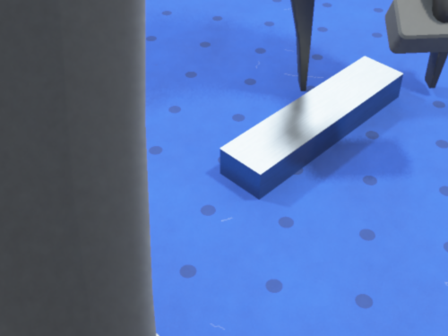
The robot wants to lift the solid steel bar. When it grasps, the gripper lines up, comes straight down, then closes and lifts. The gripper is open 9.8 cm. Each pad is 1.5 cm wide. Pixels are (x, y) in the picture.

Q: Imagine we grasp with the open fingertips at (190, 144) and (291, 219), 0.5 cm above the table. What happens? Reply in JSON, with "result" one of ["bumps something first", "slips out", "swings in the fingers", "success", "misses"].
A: {"result": "swings in the fingers"}
